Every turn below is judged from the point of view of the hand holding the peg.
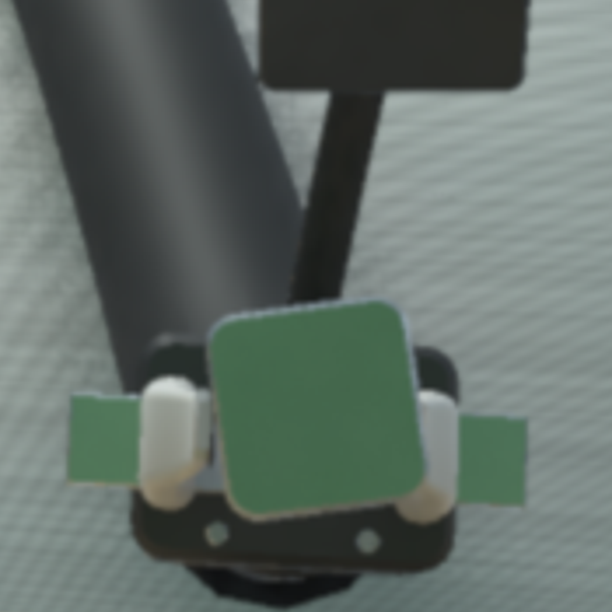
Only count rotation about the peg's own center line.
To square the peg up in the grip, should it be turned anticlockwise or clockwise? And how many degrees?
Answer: 10° anticlockwise
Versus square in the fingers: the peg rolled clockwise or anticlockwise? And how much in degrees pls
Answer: 10° clockwise
